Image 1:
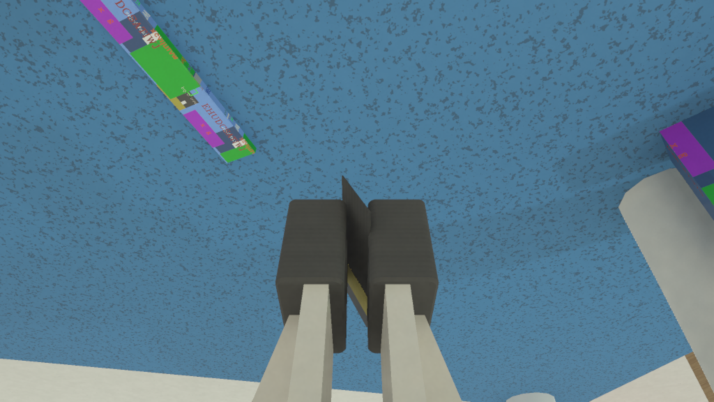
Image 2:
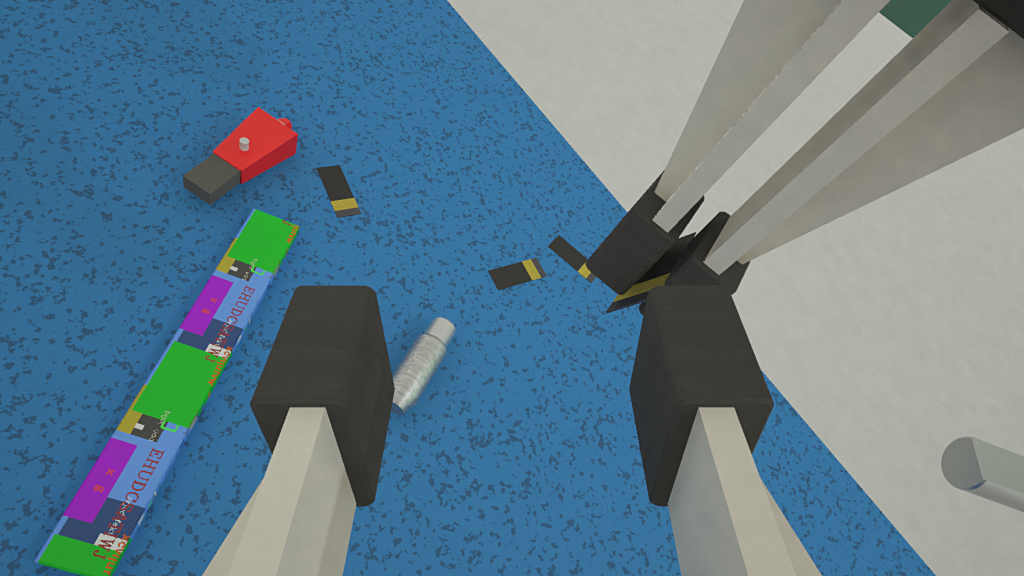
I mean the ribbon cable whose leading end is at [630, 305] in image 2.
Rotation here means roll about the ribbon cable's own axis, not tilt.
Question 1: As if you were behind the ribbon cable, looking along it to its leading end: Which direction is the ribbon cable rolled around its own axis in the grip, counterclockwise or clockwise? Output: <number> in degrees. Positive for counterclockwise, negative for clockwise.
24
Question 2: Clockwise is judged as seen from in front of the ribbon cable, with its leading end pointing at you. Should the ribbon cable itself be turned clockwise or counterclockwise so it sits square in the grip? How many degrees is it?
24° counterclockwise
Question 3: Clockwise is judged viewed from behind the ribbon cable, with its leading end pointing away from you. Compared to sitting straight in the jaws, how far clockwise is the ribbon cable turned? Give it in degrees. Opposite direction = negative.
-24
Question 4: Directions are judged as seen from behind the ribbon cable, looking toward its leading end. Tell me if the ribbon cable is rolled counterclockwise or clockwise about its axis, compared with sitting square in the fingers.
counterclockwise
